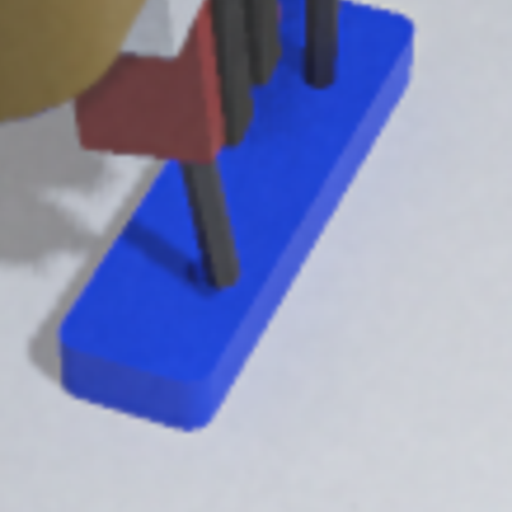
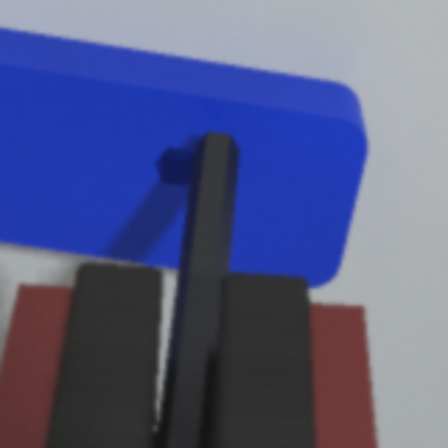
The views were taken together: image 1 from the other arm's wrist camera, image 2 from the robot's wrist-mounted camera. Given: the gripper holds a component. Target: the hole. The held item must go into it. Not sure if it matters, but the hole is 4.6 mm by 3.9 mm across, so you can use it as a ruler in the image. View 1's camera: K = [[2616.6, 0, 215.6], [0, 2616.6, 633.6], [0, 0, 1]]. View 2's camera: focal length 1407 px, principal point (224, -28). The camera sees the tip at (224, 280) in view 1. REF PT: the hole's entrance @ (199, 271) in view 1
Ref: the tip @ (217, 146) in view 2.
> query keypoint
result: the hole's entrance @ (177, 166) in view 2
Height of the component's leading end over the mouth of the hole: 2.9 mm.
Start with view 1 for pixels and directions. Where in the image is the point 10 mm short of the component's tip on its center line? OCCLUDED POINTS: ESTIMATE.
(208, 209)

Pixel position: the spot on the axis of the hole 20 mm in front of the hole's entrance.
(199, 138)

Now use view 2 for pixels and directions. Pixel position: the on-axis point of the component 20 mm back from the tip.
(199, 305)

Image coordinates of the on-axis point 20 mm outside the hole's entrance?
(168, 286)

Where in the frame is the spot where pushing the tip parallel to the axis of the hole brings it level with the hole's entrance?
(218, 131)

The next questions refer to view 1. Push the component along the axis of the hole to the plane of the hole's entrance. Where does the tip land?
(224, 298)

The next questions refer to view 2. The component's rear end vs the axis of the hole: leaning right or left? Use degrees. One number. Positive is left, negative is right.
+3

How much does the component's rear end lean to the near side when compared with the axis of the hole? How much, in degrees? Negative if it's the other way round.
-12

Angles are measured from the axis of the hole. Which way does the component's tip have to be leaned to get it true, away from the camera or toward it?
Away

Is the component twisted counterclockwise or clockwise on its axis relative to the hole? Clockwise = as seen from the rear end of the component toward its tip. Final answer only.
counterclockwise

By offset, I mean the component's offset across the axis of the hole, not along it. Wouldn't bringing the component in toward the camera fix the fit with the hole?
No

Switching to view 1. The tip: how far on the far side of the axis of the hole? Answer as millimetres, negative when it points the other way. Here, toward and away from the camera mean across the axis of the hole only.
-4.6

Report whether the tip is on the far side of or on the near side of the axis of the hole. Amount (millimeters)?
4.6 mm to the near side
